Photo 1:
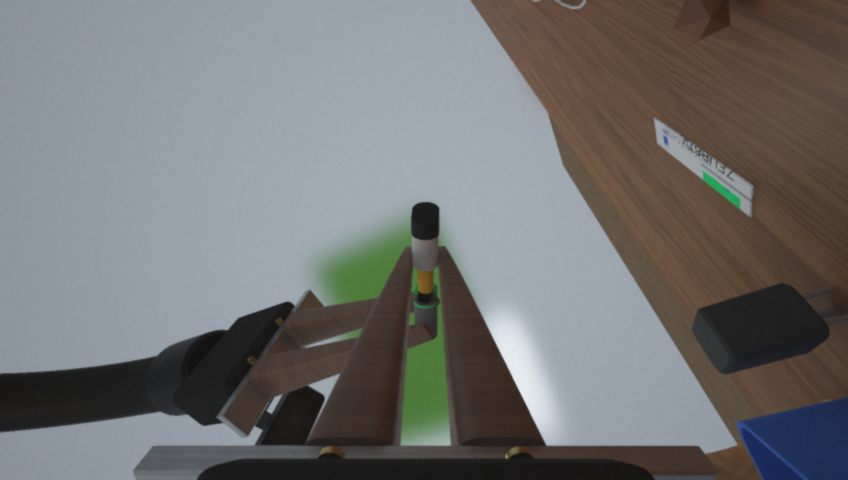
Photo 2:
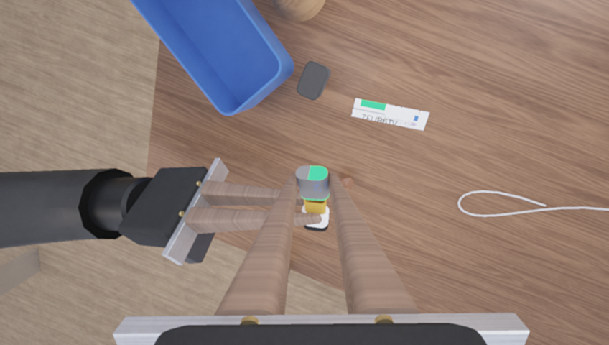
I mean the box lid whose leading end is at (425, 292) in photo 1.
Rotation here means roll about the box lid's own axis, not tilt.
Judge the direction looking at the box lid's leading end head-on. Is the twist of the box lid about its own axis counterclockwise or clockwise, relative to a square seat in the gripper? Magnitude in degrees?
10° counterclockwise
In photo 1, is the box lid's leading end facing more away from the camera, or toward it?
toward
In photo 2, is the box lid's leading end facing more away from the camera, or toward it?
away
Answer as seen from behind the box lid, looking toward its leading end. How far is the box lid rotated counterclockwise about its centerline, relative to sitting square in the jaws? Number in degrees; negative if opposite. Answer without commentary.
-10
